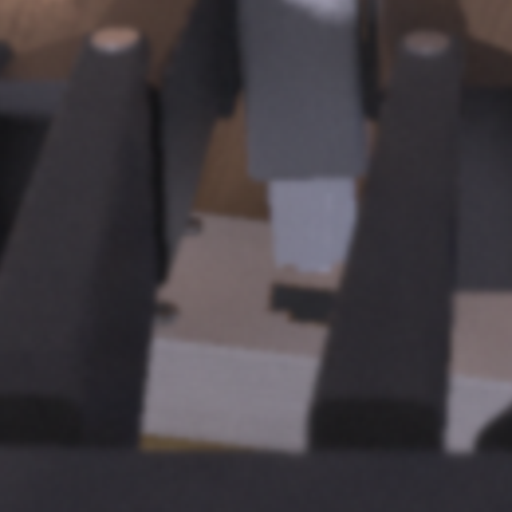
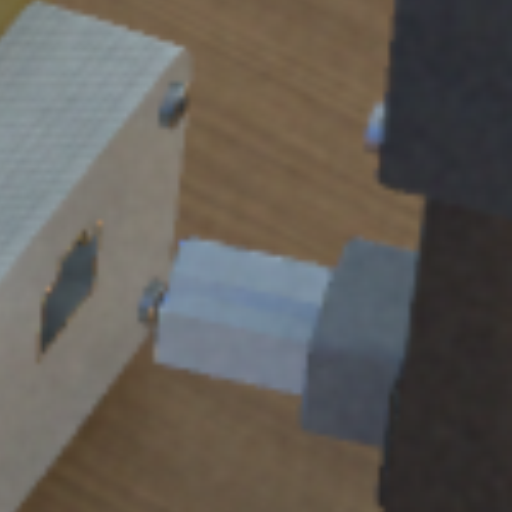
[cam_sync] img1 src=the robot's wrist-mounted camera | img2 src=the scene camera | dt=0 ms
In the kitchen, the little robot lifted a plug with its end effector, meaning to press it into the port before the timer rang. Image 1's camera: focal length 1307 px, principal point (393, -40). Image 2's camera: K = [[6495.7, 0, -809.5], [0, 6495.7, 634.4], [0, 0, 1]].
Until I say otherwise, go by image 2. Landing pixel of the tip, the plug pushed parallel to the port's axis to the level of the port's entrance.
(73, 265)
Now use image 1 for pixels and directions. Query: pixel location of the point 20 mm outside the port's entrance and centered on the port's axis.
(328, 185)
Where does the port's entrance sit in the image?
(311, 301)
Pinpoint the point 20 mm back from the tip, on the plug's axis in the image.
(308, 129)
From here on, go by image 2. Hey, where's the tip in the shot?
(170, 299)
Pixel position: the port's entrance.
(68, 292)
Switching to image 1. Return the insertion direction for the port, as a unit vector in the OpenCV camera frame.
[-0.15, 0.94, 0.31]
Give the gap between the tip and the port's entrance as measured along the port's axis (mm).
10.3 mm
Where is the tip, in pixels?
(316, 252)
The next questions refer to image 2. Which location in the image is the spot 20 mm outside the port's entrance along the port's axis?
(257, 358)
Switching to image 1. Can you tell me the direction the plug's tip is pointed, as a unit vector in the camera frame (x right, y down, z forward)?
[0.04, 0.95, 0.30]
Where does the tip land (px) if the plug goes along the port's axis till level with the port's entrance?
(307, 312)
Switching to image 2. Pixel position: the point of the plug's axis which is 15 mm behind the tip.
(322, 333)
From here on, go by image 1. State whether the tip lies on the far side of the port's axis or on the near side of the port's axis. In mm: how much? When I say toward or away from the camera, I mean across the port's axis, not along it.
Near side, 3.1 mm
